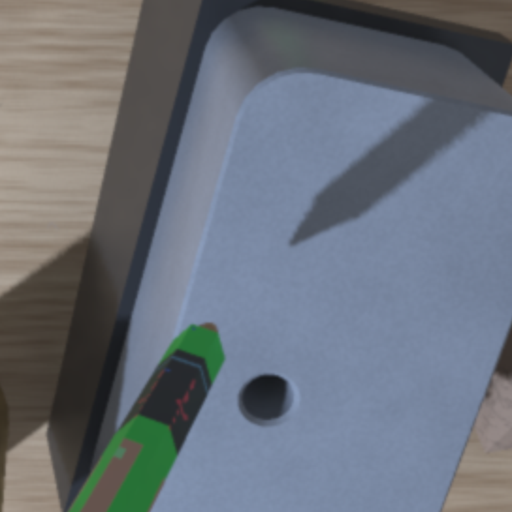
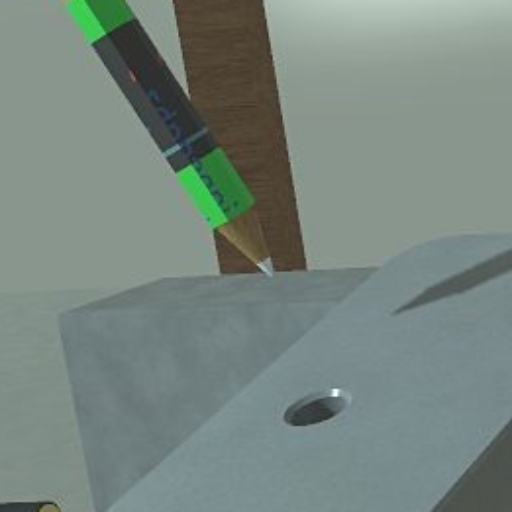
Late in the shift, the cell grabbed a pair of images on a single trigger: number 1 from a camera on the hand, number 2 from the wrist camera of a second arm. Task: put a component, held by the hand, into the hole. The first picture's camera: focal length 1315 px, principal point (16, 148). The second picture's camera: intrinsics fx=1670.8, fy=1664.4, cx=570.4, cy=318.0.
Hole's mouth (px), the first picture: (268, 399)
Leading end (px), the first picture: (213, 323)
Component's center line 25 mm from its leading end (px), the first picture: (177, 387)
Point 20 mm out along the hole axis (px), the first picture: (289, 465)
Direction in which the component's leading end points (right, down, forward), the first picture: [0.33, -0.22, 0.92]
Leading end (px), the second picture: (272, 274)
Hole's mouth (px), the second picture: (317, 407)
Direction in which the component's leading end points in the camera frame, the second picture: [0.50, 0.83, 0.23]
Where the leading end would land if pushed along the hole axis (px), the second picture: (299, 347)
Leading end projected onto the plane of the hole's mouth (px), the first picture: (203, 288)

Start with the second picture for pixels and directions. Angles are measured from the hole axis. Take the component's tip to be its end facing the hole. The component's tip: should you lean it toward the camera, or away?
away

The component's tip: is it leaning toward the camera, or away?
toward

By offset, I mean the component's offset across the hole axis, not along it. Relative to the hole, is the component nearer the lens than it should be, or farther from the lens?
Farther

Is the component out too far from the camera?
Yes

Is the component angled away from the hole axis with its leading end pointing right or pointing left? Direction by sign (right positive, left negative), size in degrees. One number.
12

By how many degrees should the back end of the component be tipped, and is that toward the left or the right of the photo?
12°, toward the right.

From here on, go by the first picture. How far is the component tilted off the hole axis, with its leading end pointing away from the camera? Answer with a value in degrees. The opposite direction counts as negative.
10

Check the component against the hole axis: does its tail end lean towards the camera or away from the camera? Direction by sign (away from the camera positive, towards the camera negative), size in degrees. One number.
-10
